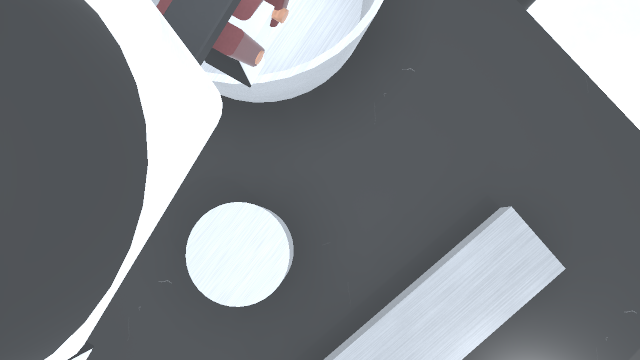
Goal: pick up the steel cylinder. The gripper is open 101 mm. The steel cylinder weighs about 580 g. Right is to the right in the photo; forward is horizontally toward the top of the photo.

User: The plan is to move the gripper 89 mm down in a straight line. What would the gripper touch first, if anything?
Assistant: The pan
